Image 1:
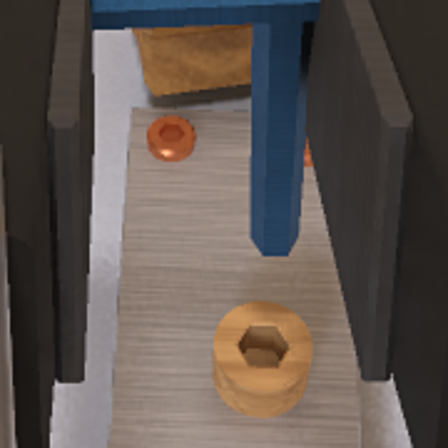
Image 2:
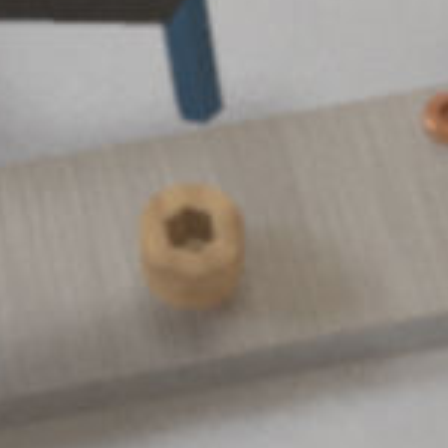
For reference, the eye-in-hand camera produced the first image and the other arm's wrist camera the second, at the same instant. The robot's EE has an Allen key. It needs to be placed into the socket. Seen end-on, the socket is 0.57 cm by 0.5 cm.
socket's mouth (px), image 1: [263, 344]
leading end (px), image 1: [274, 238]
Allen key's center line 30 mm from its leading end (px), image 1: [281, 75]
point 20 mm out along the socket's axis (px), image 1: [273, 250]
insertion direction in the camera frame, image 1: [0.02, 0.62, 0.78]
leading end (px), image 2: [199, 106]
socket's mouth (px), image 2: [191, 228]
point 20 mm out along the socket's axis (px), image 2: [190, 114]
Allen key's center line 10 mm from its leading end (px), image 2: [188, 42]
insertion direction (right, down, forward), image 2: [0.06, 0.68, 0.73]
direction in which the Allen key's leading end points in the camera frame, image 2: [0.15, 0.69, 0.71]
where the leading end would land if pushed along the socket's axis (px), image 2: [200, 226]
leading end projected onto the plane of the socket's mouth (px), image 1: [263, 337]
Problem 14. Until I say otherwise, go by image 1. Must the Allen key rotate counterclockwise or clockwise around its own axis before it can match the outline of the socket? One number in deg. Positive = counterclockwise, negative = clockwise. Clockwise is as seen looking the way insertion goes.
-3
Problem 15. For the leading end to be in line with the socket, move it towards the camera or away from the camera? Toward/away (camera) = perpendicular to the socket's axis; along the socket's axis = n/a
towards
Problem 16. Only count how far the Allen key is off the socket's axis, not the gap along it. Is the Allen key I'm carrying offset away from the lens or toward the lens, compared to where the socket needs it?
It's offset away from the lens.
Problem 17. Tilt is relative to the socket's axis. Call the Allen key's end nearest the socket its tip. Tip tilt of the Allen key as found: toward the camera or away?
As found, the tip is tilted 5° away from the camera.
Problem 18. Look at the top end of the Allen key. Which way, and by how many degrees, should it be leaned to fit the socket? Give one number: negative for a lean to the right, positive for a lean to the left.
-2°
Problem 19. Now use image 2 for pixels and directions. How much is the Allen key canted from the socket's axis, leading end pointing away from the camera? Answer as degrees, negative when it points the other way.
-1
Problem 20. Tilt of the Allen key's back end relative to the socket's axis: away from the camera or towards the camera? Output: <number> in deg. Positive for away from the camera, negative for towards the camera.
1
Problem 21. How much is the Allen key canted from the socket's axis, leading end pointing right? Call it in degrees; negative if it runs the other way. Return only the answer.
6
